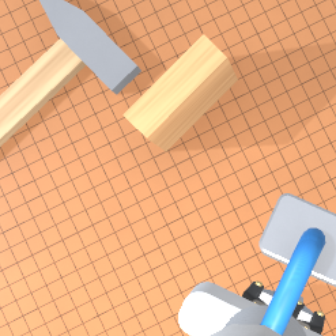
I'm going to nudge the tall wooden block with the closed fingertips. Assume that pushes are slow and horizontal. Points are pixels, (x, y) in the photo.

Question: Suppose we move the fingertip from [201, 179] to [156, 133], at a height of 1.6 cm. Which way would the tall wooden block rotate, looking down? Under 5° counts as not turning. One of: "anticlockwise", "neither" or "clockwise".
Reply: clockwise
